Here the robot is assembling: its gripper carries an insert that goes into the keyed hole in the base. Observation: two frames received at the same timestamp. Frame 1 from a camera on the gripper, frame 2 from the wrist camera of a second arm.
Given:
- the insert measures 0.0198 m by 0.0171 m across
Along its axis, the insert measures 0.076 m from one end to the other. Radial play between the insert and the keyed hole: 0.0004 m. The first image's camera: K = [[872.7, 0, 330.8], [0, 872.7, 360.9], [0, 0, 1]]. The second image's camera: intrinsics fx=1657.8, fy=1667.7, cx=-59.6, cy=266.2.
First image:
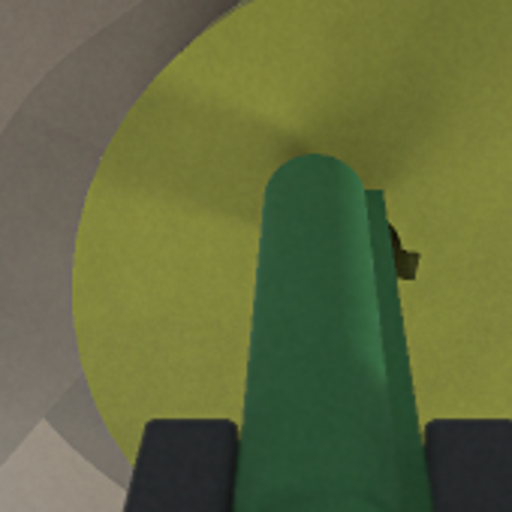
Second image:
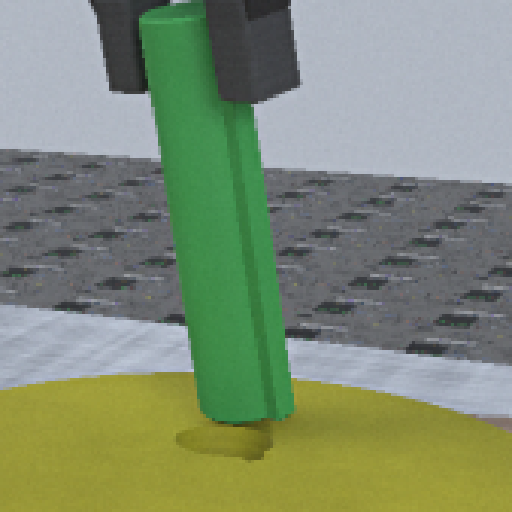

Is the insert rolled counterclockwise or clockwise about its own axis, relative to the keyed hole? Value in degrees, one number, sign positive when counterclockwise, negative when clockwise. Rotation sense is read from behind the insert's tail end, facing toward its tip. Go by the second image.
9

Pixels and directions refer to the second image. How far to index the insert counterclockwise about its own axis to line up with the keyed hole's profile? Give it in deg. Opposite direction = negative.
-9

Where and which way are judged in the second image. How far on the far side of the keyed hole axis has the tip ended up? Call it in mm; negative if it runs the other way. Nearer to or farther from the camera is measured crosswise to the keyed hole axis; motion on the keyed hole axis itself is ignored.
12.4

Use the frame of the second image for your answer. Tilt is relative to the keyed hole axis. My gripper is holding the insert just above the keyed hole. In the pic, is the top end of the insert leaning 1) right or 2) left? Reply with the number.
2

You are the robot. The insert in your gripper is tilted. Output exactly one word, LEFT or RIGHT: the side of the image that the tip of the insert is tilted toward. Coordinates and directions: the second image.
RIGHT

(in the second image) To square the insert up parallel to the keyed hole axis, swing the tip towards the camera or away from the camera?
Towards

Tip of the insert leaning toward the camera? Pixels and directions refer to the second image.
No
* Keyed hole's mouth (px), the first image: (352, 258)
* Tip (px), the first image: (314, 200)
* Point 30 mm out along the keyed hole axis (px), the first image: (366, 324)
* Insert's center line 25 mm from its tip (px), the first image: (315, 278)
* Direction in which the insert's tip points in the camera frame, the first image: [-0.02, -0.59, 0.80]
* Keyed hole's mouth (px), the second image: (224, 440)
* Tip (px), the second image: (244, 405)
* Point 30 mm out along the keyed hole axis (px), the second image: (227, 279)
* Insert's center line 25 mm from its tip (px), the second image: (226, 281)
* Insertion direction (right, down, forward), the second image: [0.01, 0.98, 0.22]
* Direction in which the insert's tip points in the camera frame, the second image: [0.19, 0.94, 0.29]
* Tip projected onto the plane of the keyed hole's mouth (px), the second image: (244, 420)
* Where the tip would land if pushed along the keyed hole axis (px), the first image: (314, 196)

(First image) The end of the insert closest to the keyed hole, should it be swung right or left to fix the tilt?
It should be swung left.

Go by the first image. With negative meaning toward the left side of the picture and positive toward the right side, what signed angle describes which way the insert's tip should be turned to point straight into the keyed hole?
-3°

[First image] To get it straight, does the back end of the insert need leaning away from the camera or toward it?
Toward the camera
